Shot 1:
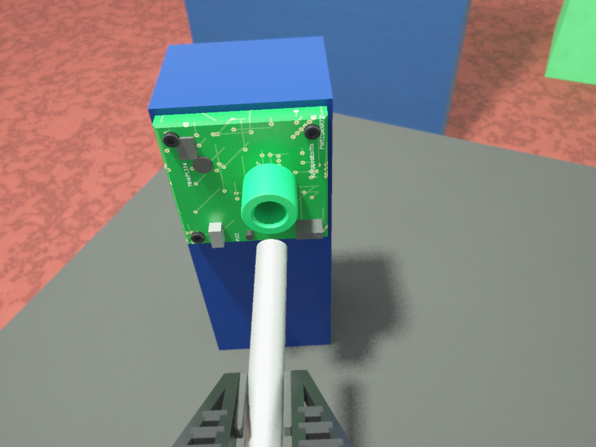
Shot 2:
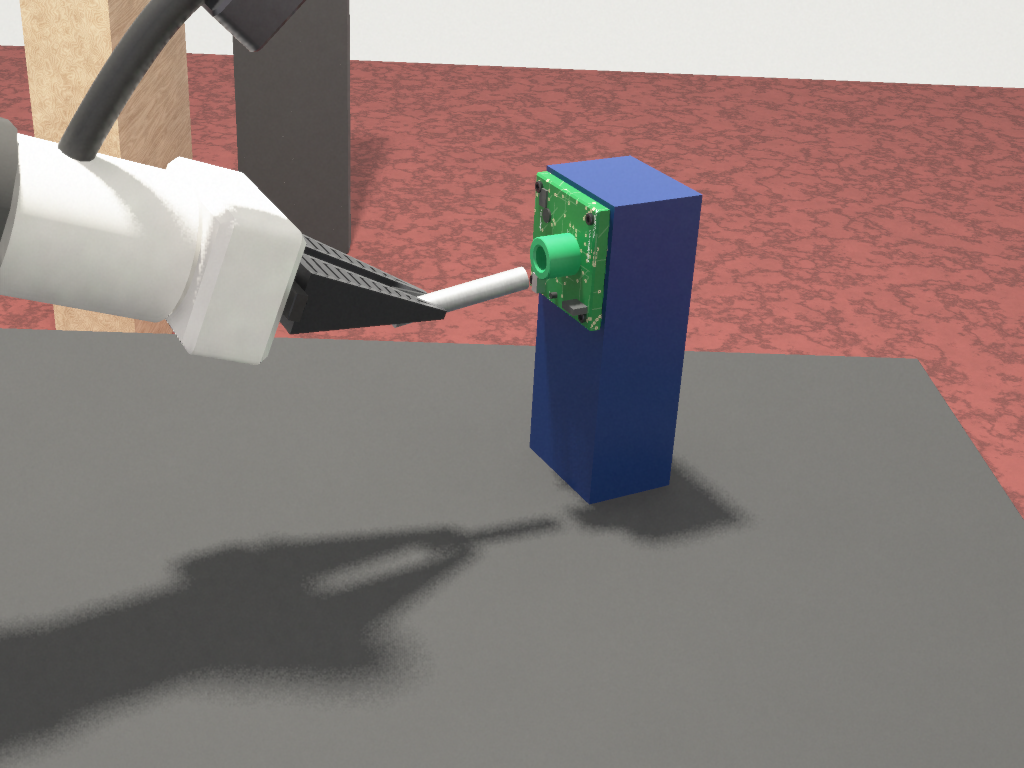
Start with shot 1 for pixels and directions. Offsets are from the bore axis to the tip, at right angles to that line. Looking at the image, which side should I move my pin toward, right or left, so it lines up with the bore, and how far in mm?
Left, 0.9 mm

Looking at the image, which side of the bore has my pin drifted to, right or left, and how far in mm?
Right, 0.9 mm

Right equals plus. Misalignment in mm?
0.9 mm

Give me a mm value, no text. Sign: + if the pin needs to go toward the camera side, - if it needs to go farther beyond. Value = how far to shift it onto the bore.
8.5

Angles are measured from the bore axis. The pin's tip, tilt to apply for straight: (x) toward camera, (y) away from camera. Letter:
y

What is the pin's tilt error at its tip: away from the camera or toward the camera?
The tip is off by 9° toward the camera.

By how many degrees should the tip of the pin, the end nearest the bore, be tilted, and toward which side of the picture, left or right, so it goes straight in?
2° to the left

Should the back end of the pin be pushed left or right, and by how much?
Right, 2°

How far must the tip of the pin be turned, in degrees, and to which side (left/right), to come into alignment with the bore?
2 degrees, left
